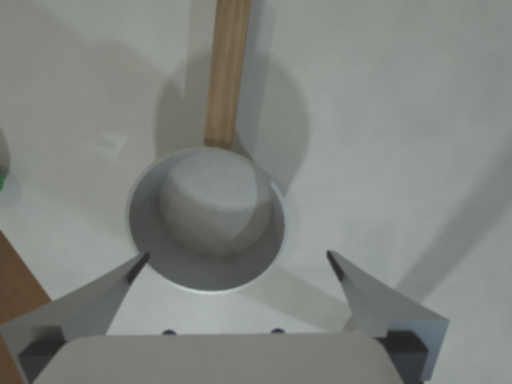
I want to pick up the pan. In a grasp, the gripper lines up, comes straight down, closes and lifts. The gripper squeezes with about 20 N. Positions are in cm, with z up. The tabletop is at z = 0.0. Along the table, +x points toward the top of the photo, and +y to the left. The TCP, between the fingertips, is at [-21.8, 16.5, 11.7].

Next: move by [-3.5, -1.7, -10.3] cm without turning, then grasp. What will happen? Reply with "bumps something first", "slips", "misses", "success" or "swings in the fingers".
swings in the fingers
